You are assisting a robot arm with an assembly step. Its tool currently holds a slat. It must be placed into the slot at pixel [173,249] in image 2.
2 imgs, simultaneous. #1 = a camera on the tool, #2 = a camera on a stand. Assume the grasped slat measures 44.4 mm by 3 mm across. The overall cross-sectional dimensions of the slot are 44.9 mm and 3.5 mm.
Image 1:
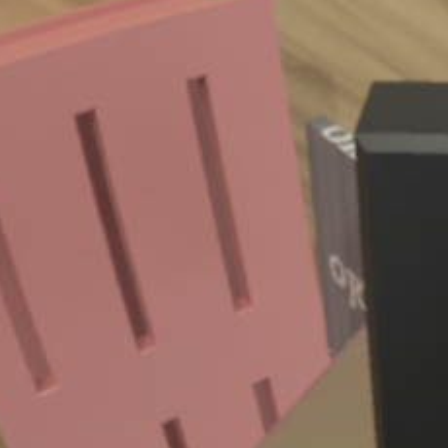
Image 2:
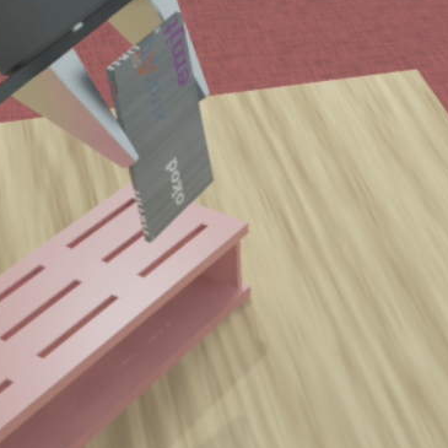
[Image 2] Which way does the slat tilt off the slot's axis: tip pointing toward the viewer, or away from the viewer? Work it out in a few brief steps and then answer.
If it were straight, the slat would be seen about 57° from end-on
It's seen about 52° from end-on
Its back end leans 57 - 52 = 5° toward the viewer, so its tip points away from the viewer
So: Away
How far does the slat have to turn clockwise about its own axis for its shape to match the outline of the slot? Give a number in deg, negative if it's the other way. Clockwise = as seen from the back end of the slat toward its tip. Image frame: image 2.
0
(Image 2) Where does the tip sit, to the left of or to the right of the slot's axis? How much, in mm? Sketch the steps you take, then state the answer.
Tip at (180, 210), slot at (173, 249)
Gap along the axis ≈ 24.3 mm
Pushed straight in, it lands at (183, 258)
Its miss has a component of 9.2 px to the right
Scale that way ≈ 2.35 px/mm
Offset = 9.2 / 2.35 = 3.9 mm
So: Right, 3.9 mm
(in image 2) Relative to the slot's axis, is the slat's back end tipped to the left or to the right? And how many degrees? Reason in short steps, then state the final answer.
Tip at (180, 210)
50 mm back along its center line: (160, 114)
If it were straight, that would be at (174, 106)
The difference has a component of 14.8 px to the left
At about 2.5 px/mm, that's 14.8 / 2.5 = 5.9 mm
Its back end leans asin(5.9 / 50) = 7° that way, so its tip points to the right
So: Left, 7 degrees
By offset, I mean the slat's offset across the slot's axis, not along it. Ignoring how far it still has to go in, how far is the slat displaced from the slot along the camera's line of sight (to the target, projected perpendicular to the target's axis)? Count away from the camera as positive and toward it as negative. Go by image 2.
-7.0 mm
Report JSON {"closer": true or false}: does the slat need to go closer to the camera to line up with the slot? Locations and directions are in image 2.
{"closer": false}
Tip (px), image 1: (324, 244)
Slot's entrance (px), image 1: (221, 200)
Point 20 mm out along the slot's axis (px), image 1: (268, 234)
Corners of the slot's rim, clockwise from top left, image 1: (187, 81), (206, 76), (253, 306), (236, 313)
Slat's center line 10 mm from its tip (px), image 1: (354, 273)
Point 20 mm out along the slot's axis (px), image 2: (171, 210)
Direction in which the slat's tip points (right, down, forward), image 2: [0.10, 0.84, 0.54]
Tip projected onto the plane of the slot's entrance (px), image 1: (261, 202)
